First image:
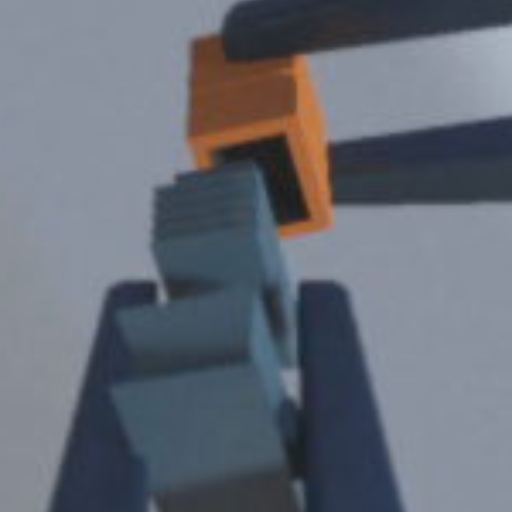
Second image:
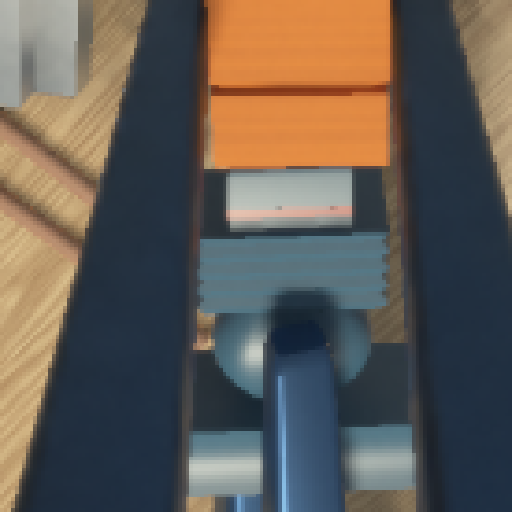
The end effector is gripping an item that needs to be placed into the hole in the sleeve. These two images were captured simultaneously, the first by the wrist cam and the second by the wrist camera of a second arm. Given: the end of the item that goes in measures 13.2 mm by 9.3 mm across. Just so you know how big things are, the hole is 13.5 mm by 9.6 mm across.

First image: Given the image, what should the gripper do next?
Twist the item 2 degrees counterclockwise, as seen from its tail end. Shift the item 4.0 mm right. Then slide it straight in.
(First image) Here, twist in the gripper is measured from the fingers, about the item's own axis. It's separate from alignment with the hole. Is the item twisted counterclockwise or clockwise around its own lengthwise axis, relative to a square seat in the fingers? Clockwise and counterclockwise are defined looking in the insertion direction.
Counterclockwise
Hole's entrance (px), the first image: (260, 185)
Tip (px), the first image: (227, 208)
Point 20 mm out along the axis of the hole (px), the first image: (262, 292)
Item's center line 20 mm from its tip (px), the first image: (226, 320)
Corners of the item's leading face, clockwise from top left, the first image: (177, 173), (252, 159), (274, 242), (203, 255)
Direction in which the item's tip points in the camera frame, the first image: [0.02, -0.65, 0.76]
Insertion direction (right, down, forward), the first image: [0.02, -0.65, 0.76]
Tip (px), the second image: (288, 144)
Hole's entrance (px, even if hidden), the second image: (300, 126)
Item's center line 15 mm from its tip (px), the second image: (290, 251)
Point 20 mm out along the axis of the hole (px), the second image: (302, 272)
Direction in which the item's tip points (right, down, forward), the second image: [-0.02, -0.85, -0.53]
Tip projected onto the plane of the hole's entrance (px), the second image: (287, 106)
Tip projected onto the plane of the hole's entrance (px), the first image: (227, 183)
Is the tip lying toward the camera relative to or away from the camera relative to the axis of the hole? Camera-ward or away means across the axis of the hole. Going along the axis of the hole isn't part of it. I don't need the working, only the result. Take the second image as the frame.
Away
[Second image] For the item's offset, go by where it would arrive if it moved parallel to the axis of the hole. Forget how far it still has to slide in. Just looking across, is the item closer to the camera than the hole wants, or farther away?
farther away
